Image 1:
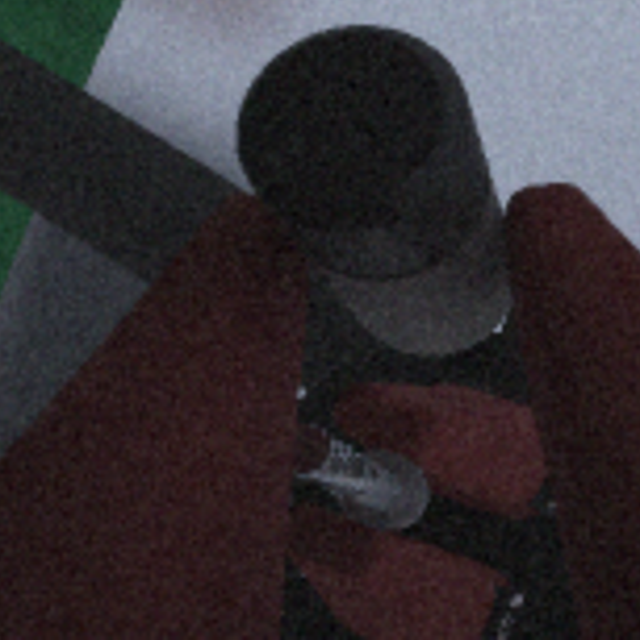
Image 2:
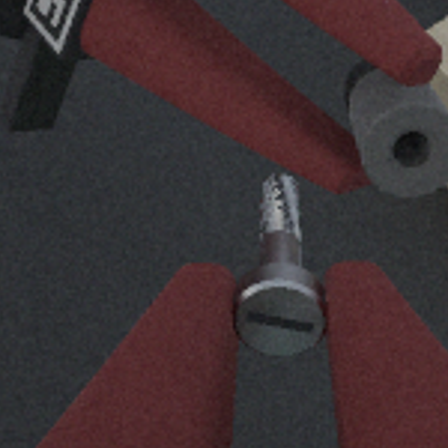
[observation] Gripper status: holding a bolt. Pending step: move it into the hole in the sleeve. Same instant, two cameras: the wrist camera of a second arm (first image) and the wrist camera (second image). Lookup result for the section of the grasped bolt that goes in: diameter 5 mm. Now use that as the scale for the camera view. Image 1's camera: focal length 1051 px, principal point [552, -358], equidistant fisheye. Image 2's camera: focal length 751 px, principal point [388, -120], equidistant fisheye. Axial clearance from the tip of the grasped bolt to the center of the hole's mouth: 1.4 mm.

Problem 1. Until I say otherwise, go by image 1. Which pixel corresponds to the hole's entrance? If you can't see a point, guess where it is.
[432, 277]
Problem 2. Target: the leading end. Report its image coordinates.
[303, 448]
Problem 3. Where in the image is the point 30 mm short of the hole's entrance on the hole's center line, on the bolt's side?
[477, 355]
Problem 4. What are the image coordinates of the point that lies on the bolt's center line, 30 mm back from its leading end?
[379, 489]
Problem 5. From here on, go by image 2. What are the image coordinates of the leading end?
[280, 189]
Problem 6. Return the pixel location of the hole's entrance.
[413, 152]
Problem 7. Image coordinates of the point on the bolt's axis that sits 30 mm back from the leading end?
[280, 304]
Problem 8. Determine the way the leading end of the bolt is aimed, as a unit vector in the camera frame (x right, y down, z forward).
[-0.13, -0.01, 0.99]
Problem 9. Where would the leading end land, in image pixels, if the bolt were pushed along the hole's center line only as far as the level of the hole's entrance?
[280, 185]
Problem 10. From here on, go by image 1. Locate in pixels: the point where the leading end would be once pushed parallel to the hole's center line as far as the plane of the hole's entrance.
[298, 446]
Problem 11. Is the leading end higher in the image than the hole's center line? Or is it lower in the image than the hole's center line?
lower
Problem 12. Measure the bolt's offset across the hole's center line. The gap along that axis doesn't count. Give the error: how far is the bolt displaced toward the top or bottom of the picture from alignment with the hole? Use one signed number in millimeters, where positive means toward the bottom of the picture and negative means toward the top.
+16.2 mm
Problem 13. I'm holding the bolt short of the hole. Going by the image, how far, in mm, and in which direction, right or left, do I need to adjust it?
10.1 mm, right
